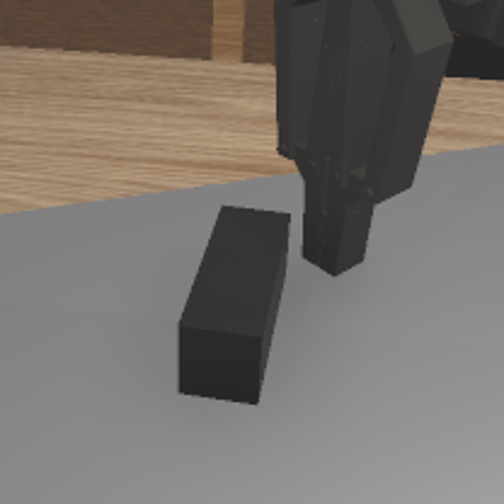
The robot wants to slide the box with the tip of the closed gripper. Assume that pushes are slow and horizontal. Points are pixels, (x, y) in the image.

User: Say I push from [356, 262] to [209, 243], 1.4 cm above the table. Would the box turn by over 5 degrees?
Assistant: Yes.
